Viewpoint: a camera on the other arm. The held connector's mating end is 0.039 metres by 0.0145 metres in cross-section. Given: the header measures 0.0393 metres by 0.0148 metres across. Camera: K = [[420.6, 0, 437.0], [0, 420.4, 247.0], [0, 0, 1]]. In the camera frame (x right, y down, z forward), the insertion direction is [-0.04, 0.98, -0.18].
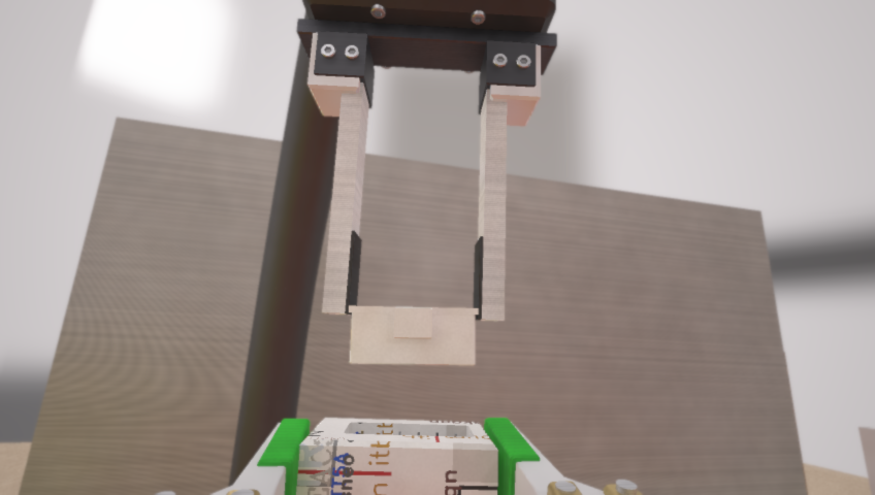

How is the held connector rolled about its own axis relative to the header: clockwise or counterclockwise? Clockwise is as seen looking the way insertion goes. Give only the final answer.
Clockwise

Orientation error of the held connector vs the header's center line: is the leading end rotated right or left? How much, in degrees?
Right, 1°

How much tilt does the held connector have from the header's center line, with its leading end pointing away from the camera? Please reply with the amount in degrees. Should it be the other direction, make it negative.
2

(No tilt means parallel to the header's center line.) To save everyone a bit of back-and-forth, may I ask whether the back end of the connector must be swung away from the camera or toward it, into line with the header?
Away

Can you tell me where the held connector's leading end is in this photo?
(413, 361)

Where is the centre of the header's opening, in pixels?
(409, 429)

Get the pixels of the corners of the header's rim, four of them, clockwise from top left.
(350, 422), (468, 425), (474, 437), (343, 433)

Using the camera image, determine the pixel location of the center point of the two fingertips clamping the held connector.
(414, 317)

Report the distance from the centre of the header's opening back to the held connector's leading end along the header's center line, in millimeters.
20.6 mm

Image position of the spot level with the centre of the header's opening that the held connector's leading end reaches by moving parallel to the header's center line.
(409, 429)

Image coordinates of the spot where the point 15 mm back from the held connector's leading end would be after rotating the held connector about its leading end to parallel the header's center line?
(415, 315)
